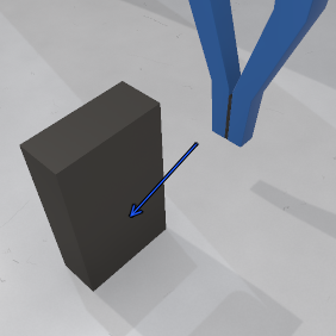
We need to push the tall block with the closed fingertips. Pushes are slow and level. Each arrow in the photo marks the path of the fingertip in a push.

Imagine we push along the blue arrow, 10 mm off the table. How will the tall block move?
It slides along with almost no turn.
